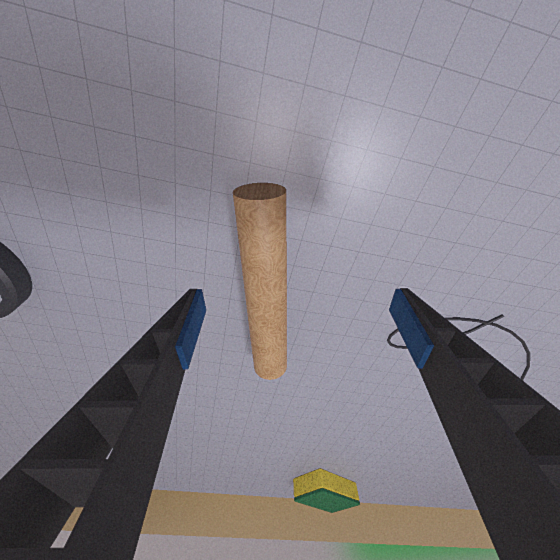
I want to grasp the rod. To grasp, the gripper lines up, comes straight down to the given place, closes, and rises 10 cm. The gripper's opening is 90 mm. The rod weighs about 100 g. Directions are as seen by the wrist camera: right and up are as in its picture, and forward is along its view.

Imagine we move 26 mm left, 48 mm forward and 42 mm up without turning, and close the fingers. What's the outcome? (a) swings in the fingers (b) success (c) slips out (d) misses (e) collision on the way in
c
